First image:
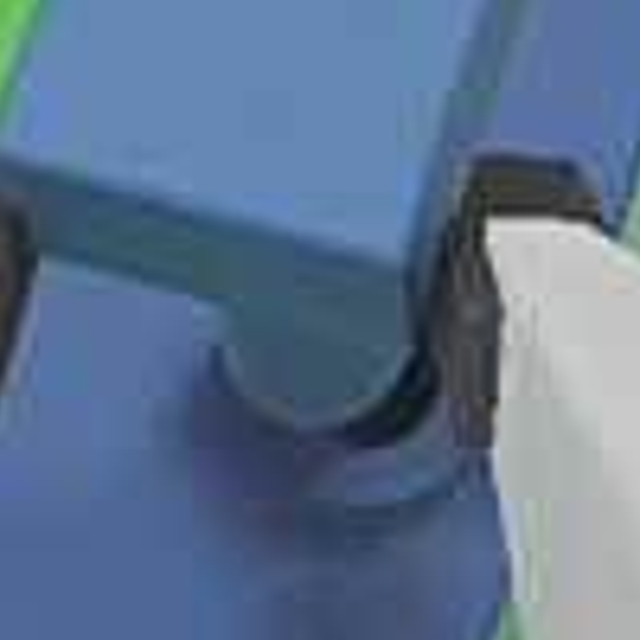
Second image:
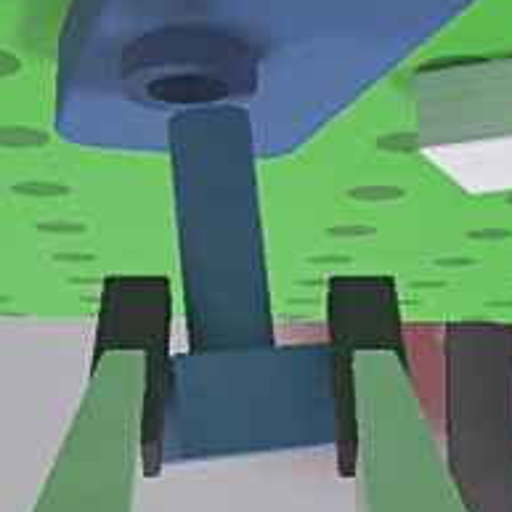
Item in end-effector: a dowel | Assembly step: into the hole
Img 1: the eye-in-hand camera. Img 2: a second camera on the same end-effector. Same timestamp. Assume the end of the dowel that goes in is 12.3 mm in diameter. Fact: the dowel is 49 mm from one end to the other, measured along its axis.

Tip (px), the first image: [315, 342]
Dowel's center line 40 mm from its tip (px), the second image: [236, 391]
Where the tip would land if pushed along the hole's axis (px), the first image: [312, 363]
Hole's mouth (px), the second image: [187, 90]
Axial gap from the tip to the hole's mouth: 5 mm
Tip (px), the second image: [208, 118]
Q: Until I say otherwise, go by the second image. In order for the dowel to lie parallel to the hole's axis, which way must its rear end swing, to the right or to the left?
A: Left
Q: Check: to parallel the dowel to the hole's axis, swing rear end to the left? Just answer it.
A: Yes
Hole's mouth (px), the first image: [355, 365]
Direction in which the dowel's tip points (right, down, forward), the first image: [0.11, 0.49, 0.87]
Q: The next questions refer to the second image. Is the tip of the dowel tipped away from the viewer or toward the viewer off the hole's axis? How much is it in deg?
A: 0 degrees
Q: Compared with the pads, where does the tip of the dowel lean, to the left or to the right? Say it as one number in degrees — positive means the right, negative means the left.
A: -6
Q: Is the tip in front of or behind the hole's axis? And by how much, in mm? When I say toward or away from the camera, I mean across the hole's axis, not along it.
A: 0 mm
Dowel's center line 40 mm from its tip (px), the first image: [269, 88]
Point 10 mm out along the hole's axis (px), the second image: [186, 154]
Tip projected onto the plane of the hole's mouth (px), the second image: [208, 90]
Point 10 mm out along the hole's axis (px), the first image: [364, 317]
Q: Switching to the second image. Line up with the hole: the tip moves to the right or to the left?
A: Left
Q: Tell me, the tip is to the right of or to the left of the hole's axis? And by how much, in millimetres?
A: Right, 3 mm
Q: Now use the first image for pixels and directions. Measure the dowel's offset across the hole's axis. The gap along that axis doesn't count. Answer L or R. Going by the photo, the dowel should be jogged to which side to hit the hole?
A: R
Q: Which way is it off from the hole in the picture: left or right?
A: Left
